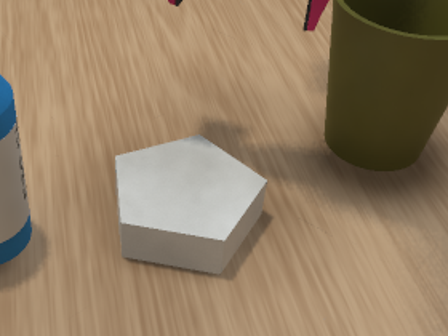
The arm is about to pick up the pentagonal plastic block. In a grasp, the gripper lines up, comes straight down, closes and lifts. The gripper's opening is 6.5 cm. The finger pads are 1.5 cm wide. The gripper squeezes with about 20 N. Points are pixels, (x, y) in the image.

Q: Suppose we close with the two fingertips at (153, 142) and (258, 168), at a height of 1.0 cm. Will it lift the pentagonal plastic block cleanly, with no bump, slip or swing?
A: No
